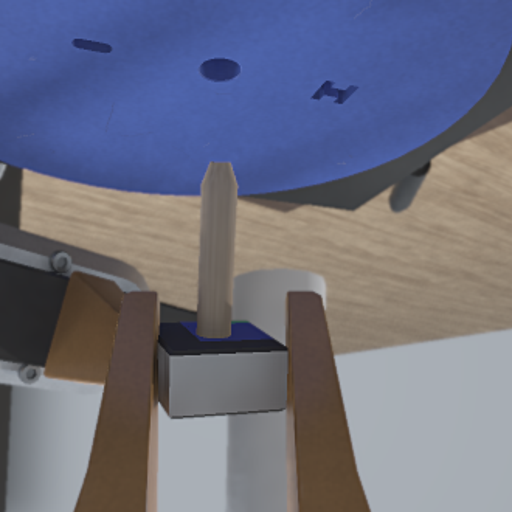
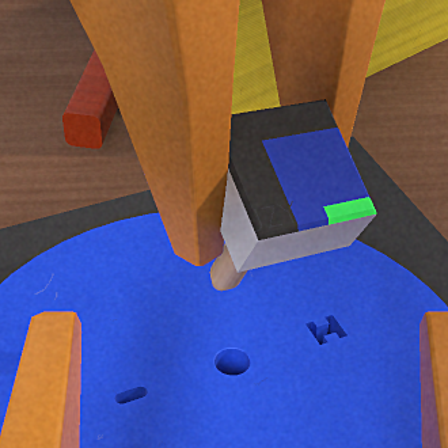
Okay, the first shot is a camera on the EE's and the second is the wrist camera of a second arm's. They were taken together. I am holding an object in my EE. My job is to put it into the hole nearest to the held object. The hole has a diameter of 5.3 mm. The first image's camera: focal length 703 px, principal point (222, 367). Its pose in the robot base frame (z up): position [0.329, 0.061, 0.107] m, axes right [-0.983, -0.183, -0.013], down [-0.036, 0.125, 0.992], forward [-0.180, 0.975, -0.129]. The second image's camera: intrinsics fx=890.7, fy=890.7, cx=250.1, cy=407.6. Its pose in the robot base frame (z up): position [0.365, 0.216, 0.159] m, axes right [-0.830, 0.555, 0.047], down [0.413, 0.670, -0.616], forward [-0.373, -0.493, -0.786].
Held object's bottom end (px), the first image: (220, 162)
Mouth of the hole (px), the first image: (220, 70)
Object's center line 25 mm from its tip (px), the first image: (212, 361)
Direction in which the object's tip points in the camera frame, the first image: [0.04, -0.96, -0.29]
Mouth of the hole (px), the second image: (232, 361)
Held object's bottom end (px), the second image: (220, 282)
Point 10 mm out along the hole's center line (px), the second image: (234, 314)
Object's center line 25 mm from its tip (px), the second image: (280, 188)
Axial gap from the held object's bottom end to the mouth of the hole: 13.7 mm
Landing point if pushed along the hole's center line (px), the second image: (218, 348)
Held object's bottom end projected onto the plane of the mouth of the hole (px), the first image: (221, 56)

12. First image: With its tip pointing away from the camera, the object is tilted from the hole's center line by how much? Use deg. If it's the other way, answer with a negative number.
-24

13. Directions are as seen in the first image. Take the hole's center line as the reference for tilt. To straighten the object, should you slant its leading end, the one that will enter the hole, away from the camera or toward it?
away

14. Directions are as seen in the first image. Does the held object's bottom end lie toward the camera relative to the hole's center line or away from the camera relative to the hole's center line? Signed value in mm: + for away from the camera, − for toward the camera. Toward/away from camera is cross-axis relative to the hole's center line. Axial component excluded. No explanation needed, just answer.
-3.3

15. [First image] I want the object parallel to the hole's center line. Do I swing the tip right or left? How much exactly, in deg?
Left, 2°

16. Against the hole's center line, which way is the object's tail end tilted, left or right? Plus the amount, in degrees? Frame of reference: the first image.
Left, 2°

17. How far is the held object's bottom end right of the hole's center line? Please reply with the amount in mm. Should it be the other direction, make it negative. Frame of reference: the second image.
-2.2

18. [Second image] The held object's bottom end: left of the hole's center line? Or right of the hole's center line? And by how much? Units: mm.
Left, 2.2 mm

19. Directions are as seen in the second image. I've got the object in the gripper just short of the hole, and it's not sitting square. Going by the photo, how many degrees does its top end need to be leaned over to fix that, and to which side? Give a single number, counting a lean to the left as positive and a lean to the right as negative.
15°
